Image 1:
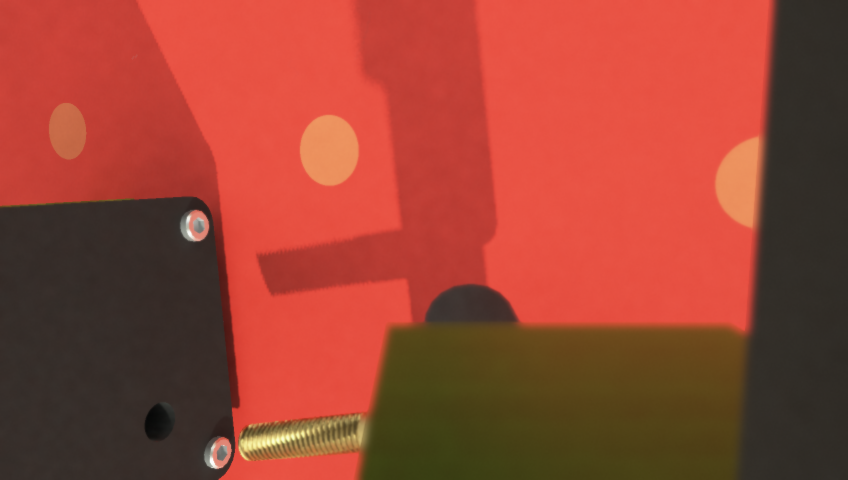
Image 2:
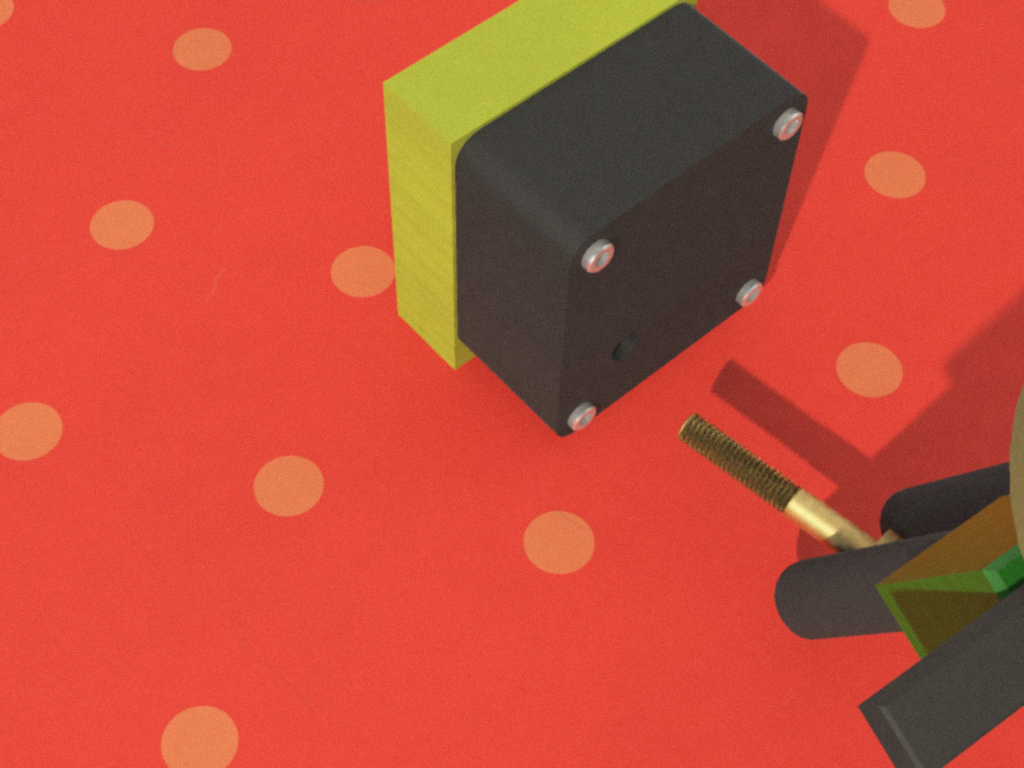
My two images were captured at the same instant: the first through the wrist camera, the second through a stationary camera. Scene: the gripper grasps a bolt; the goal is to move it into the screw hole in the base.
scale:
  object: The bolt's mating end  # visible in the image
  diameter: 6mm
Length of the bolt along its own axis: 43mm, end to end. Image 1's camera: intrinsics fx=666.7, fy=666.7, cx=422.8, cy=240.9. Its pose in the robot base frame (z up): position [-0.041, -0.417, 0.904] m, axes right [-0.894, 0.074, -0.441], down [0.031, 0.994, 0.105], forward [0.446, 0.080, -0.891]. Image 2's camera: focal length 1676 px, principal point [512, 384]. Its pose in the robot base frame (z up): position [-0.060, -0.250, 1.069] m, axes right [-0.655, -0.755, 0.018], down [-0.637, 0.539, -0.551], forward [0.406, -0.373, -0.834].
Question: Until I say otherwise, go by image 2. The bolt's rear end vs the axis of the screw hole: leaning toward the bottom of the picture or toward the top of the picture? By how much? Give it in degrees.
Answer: Up, 7°

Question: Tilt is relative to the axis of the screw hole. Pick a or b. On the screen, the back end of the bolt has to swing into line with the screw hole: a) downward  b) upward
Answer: a

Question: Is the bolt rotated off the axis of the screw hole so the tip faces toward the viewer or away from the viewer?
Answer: Toward

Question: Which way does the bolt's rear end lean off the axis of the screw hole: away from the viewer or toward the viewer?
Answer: Away

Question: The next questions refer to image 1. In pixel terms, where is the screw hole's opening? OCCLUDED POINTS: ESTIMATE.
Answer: [160, 421]

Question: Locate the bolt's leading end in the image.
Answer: [249, 442]

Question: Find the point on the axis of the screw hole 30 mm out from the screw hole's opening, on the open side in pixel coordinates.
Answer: [300, 439]

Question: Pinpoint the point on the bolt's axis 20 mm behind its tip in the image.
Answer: [352, 433]

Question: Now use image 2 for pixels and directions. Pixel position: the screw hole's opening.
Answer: [624, 347]

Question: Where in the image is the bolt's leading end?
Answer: [686, 425]

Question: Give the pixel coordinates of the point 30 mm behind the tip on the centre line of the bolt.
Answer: [828, 527]

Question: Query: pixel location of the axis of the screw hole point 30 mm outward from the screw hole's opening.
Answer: [744, 457]

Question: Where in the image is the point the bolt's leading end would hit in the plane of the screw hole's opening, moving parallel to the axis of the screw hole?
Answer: [614, 358]

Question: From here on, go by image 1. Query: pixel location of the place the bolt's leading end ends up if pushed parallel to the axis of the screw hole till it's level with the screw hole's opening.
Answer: [168, 431]

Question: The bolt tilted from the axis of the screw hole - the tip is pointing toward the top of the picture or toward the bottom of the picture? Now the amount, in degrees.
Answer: Down, 10°

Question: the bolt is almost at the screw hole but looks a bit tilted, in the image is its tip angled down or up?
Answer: its tip is angled down.
